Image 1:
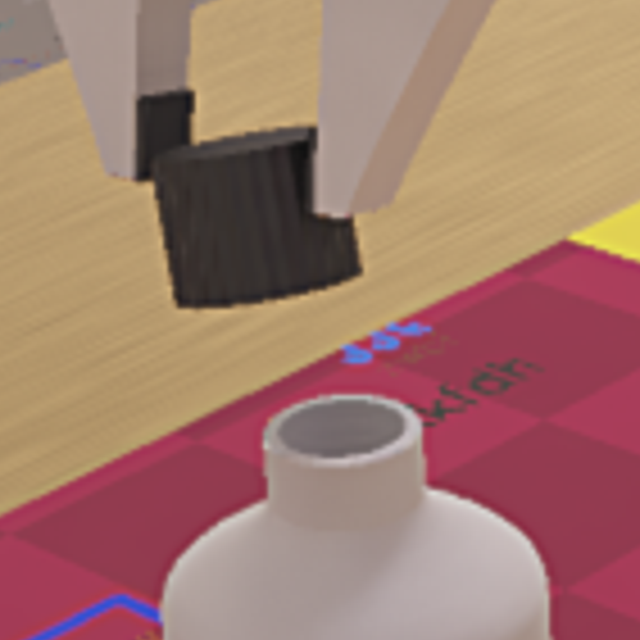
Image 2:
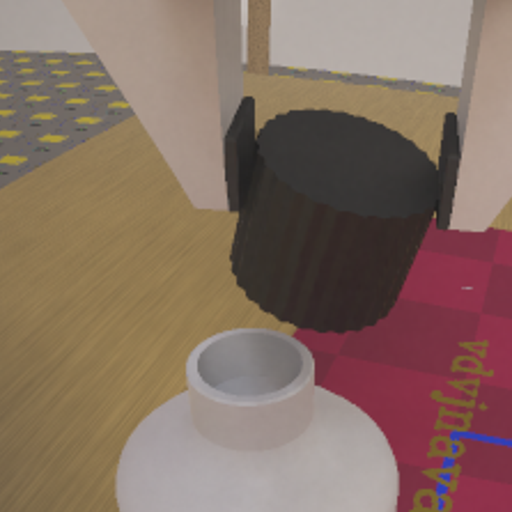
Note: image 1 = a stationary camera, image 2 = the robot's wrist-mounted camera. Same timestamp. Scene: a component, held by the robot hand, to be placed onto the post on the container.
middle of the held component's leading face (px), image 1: (269, 288)
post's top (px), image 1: (342, 428)
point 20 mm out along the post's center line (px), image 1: (334, 325)
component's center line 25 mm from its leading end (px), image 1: (244, 149)
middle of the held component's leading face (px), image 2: (315, 270)
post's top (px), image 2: (249, 362)
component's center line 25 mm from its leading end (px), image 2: (350, 163)
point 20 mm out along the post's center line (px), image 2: (246, 282)
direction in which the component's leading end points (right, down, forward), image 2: [-0.31, 0.74, 0.60]
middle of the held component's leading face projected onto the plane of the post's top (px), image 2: (313, 370)
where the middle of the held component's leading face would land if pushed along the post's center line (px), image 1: (279, 411)
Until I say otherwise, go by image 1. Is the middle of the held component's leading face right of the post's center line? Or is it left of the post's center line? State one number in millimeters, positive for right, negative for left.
-11.0
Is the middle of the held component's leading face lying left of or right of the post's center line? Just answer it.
left
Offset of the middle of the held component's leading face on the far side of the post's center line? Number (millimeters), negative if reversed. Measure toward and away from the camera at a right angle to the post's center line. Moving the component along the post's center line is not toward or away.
8.5
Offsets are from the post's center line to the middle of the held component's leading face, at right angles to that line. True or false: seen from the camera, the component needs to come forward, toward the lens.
True
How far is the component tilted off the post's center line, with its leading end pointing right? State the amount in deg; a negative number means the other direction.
6
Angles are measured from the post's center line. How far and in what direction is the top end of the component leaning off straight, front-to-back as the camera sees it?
16° away from the camera
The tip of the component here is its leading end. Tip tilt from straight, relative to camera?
16° toward the camera.
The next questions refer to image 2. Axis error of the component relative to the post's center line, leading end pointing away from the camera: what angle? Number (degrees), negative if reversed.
12
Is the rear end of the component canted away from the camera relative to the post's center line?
no
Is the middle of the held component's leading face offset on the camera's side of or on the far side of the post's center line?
camera's side
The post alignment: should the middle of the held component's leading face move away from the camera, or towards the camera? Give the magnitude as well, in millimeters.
away, 2.9 mm
